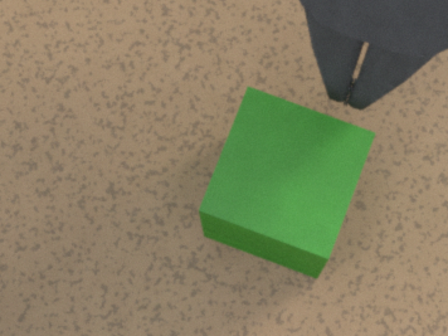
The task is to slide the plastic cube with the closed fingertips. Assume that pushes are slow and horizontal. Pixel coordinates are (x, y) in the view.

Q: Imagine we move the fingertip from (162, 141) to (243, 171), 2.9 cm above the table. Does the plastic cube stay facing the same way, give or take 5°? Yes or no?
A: Yes
